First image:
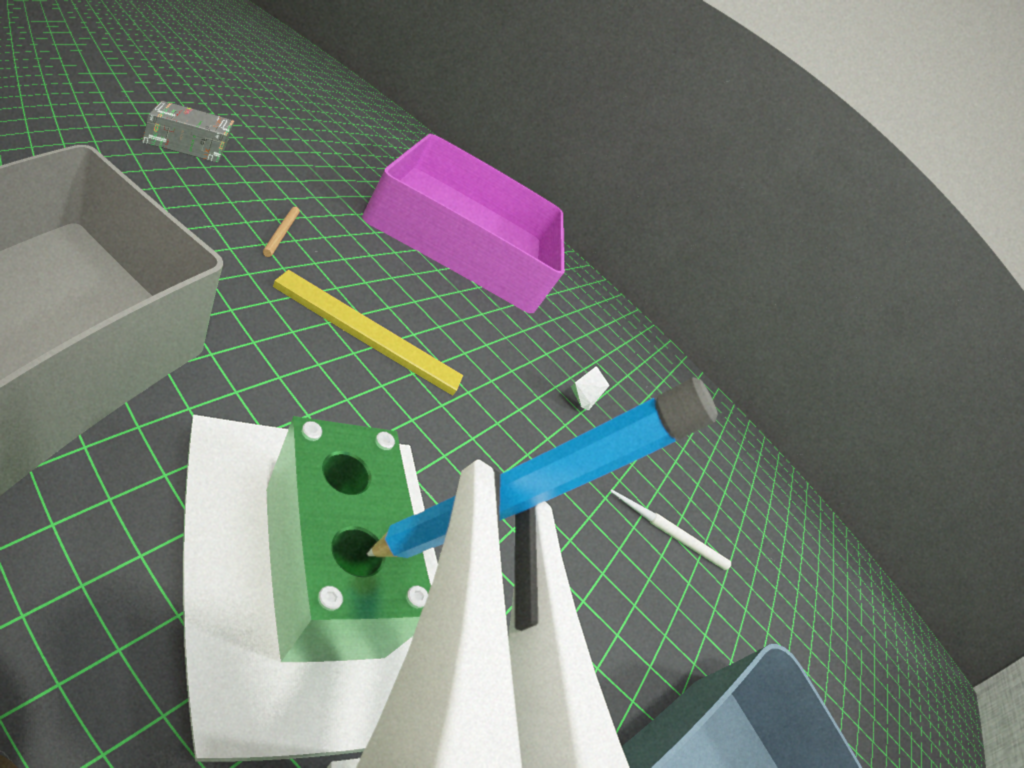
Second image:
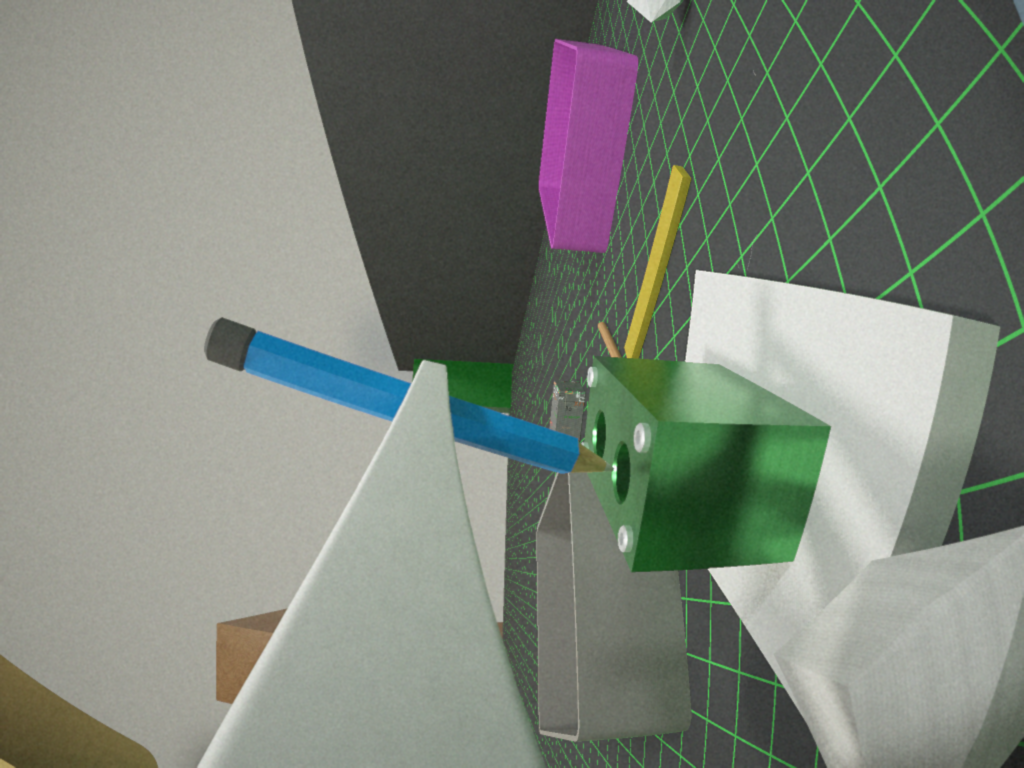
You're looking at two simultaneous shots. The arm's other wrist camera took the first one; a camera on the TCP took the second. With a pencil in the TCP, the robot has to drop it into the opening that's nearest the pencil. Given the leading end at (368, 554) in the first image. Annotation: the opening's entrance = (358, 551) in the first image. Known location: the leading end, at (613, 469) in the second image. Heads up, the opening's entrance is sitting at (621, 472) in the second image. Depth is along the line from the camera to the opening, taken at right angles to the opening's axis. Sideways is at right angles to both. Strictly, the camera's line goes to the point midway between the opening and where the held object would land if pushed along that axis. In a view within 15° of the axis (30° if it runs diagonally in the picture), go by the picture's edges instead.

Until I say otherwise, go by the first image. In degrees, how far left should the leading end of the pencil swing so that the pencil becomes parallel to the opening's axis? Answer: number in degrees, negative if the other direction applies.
-20
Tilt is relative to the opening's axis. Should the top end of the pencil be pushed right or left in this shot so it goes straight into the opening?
Left.
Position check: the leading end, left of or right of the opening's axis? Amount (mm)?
2.6 mm right
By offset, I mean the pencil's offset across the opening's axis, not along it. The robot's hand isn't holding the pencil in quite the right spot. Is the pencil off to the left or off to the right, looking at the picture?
It's off to the right.
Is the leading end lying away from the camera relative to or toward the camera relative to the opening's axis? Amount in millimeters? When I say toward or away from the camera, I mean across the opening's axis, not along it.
0.5 mm toward
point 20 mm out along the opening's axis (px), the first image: (384, 515)
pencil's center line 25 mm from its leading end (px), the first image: (435, 526)
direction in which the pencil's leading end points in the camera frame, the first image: [-0.79, 0.45, 0.42]
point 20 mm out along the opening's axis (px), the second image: (539, 470)
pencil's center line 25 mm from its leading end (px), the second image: (518, 440)
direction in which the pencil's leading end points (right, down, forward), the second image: [0.90, 0.32, 0.29]
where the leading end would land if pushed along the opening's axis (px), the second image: (624, 469)
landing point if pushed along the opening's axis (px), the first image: (365, 558)
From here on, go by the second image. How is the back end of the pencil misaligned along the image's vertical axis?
Tilted up
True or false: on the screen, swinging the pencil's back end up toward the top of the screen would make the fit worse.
True
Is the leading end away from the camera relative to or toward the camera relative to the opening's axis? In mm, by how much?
2.6 mm toward
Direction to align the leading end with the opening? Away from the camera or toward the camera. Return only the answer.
away
